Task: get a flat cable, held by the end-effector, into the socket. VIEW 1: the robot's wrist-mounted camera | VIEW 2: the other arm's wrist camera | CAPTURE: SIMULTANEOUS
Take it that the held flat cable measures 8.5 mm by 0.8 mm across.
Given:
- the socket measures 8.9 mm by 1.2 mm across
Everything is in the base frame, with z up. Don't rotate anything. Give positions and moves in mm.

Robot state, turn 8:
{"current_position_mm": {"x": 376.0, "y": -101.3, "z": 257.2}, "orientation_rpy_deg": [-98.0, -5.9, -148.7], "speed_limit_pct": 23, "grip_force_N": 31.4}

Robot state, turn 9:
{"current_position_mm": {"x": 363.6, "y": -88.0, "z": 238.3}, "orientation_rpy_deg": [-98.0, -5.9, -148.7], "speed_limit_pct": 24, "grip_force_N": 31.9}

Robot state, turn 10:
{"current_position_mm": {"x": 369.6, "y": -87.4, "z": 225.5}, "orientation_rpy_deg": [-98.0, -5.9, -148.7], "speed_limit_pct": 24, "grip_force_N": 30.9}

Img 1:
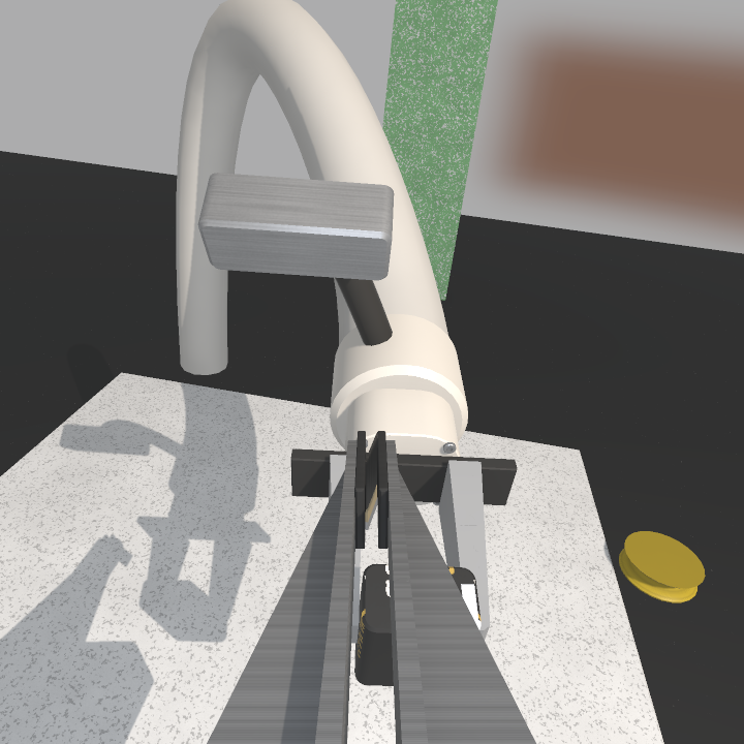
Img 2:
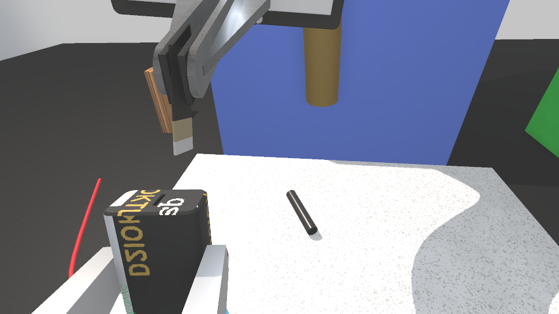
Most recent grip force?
30.9 N
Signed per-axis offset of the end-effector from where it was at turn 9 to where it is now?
{"x": 6.0, "y": 0.6, "z": -12.8}
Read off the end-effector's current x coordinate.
369.6 mm
